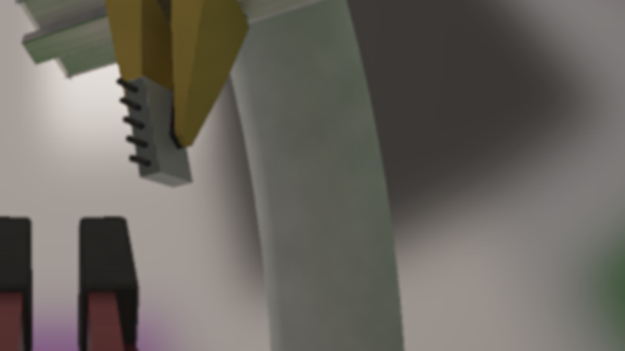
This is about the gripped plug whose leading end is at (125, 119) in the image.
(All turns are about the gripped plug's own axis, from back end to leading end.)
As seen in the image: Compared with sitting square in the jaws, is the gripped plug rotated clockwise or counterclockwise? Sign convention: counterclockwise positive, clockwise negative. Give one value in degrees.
0
